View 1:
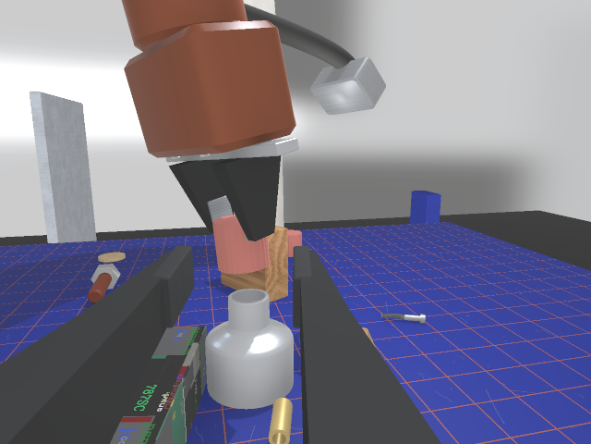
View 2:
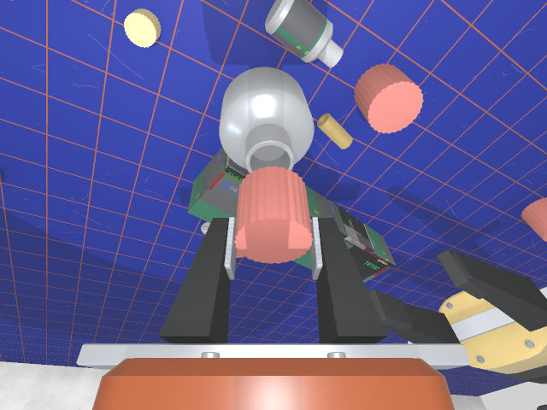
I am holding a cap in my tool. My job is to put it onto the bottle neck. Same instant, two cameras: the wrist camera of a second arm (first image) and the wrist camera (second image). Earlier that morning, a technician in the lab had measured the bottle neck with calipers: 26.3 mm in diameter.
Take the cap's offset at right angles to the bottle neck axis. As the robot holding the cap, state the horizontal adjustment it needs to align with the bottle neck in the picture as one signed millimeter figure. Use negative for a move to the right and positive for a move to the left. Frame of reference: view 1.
-2.1 mm
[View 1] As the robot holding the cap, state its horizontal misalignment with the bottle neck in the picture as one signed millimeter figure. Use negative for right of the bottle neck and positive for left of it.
+2.1 mm
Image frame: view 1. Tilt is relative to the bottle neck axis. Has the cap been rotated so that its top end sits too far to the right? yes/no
no
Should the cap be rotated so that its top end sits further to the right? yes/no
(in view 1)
yes
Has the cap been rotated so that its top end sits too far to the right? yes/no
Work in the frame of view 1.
no
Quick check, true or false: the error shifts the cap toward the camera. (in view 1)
True
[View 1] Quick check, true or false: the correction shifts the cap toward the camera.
False
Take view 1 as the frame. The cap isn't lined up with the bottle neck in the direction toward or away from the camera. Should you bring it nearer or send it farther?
Farther
